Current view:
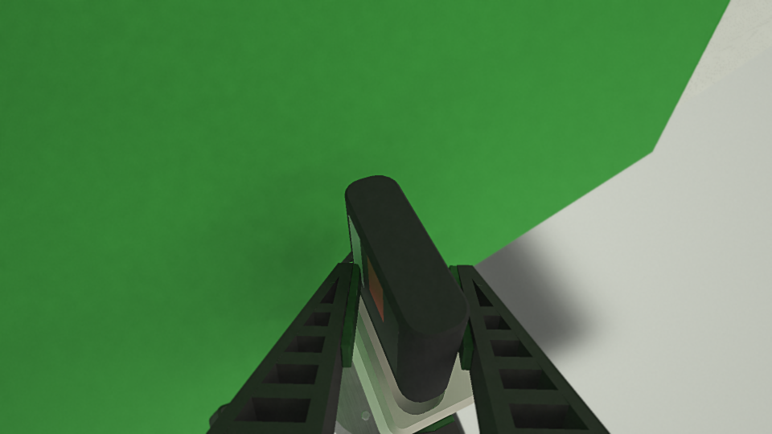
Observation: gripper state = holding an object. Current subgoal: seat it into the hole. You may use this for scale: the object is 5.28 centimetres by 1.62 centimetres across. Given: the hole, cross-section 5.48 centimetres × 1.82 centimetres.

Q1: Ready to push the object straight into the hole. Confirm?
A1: No. Tilt the object's tail end 5.1 deg right and 11.8 deg down in the image, pivoting on its leading end. Move the object 0.7 mm down in the image. Then guide it straight in.
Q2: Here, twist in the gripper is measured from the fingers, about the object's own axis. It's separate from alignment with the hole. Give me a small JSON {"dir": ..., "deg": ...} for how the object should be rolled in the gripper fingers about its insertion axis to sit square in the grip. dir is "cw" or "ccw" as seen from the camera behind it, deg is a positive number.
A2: {"dir": "cw", "deg": 23.2}
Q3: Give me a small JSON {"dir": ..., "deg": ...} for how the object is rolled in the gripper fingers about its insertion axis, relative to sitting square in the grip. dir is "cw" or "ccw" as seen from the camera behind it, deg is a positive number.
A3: {"dir": "ccw", "deg": 23.2}
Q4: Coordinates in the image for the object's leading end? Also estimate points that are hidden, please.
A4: (397, 323)
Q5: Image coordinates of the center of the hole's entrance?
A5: (395, 333)
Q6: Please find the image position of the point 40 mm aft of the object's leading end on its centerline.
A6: (399, 253)
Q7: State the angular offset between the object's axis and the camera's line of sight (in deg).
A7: 26.3 deg
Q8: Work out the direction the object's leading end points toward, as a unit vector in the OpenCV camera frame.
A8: [0.01, 0.65, 0.76]
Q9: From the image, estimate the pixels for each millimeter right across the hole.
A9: 2.8
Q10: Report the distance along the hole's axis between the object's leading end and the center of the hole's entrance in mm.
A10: Unclear from nearly end-on: probably 6 to 22 mm. A side view would settle it.
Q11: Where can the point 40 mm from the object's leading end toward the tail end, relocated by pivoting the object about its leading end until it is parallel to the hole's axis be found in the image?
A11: (414, 282)
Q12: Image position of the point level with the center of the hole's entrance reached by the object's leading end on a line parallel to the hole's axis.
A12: (394, 330)
